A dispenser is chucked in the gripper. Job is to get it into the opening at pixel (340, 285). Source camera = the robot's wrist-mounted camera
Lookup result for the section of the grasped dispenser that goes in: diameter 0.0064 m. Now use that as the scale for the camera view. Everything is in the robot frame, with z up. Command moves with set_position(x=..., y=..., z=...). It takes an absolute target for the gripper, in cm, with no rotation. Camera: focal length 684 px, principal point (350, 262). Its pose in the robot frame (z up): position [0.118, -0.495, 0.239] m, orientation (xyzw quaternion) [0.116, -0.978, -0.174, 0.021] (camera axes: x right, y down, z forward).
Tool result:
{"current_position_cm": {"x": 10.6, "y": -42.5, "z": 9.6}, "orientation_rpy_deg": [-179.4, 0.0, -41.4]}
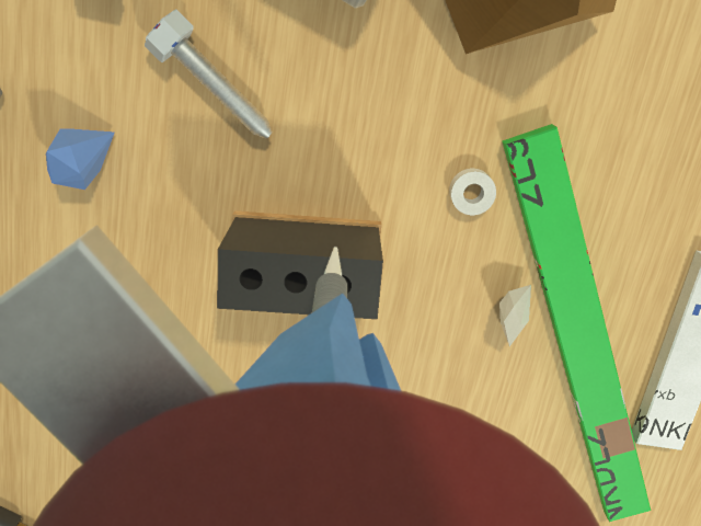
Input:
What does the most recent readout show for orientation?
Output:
[-179.4, 0.0, -41.4]
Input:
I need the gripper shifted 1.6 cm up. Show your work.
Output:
Now at {"x": 10.6, "y": -42.5, "z": 9.6}
Move by {"x": 0.0, "y": 0.0, "z": 1.6}
x: 10.6 + 0.0 = 10.6
y: -42.5 + 0.0 = -42.5
z: 9.6 + 1.6 = 11.2
Answer: set_position(x=10.6, y=-42.5, z=11.2)
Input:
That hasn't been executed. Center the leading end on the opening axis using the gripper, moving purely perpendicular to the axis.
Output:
set_position(x=10.1, y=-40.8, z=9.6)
